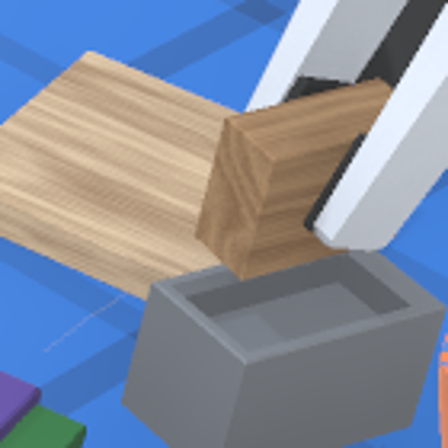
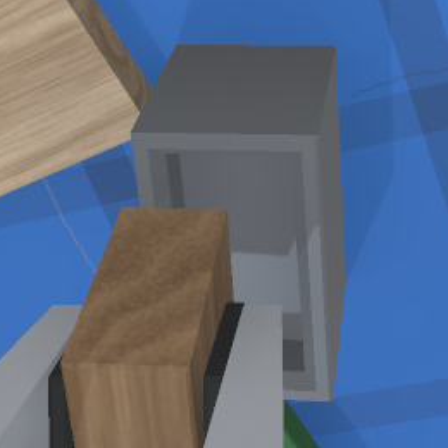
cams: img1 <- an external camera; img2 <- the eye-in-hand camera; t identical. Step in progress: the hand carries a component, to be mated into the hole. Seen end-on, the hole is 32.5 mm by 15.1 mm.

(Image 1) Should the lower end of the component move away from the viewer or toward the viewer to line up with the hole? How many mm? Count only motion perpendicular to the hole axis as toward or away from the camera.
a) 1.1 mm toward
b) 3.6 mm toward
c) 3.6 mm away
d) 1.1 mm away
b
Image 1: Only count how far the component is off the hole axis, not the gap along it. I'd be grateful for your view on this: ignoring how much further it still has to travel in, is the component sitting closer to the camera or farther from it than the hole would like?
farther
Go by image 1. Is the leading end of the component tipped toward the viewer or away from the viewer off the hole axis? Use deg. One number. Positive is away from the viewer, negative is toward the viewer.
3
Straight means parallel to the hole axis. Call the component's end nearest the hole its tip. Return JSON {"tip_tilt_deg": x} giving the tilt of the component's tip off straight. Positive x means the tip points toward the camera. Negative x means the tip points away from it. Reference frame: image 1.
{"tip_tilt_deg": -3}
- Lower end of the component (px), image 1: [294, 238]
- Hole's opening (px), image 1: [300, 293]
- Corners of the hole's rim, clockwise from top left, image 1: [185, 288], [349, 244], [414, 297], [249, 343]
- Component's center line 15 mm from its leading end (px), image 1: [316, 158]
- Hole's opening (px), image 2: [235, 275]
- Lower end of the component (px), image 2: [185, 309]
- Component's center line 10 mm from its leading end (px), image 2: [166, 378]
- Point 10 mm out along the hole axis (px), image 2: [219, 335]
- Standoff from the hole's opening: 6.8 mm
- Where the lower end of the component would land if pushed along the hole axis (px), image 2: [198, 269]
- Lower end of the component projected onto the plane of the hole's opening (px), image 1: [284, 275]
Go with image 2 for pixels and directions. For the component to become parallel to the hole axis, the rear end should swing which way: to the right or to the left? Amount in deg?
Left, 3°
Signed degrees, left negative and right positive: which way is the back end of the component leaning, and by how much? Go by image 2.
+3°
